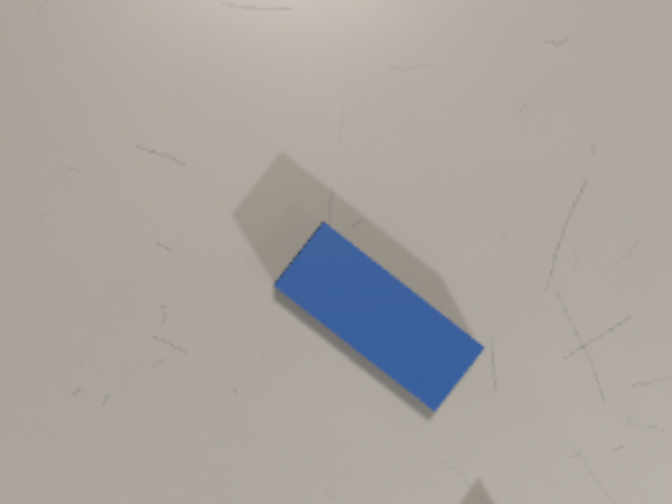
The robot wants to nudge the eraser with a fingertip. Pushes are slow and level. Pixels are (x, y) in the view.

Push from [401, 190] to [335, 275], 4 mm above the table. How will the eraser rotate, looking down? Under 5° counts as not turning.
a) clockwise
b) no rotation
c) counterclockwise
c

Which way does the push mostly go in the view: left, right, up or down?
down
